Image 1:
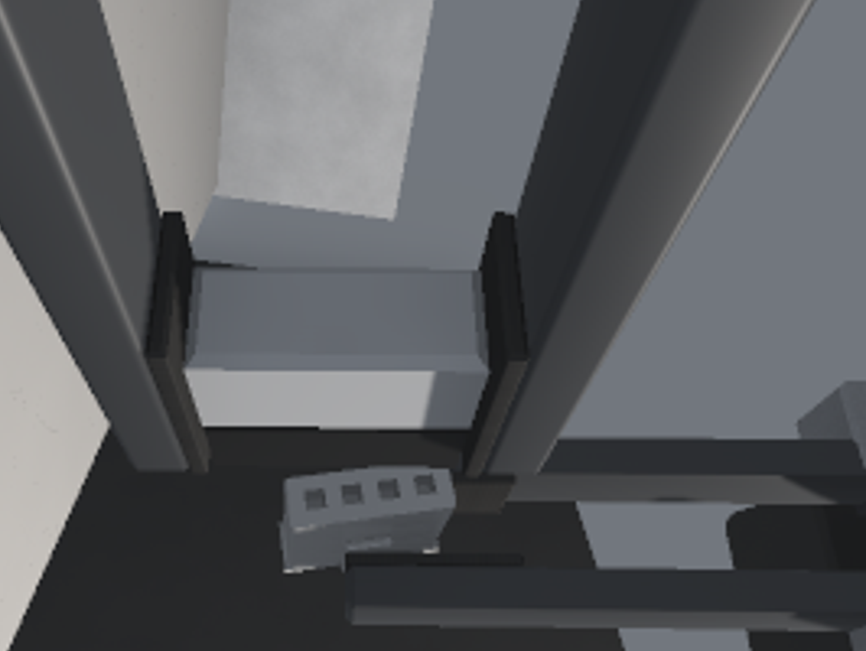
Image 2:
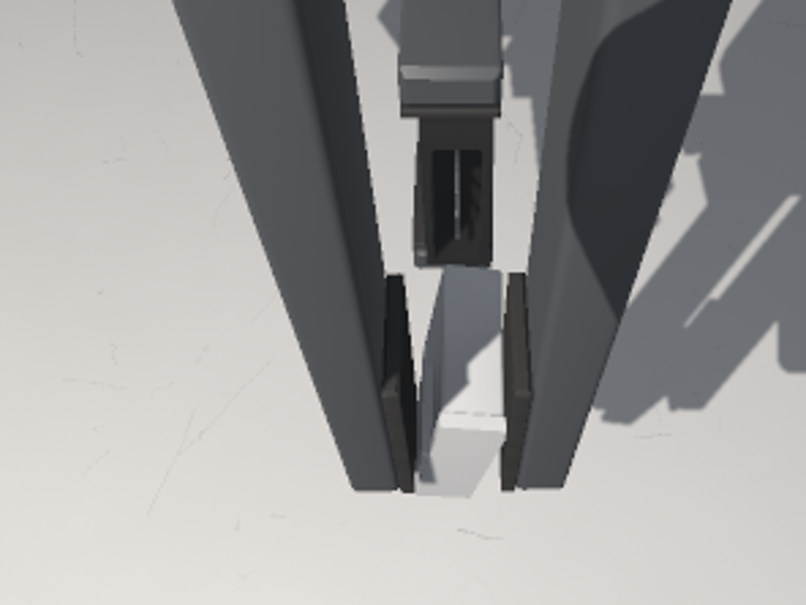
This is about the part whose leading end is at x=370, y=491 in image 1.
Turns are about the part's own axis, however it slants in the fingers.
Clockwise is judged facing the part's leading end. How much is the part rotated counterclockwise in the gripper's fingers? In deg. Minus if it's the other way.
9.5
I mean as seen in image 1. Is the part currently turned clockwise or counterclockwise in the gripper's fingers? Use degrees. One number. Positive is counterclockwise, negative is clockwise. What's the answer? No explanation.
9.5
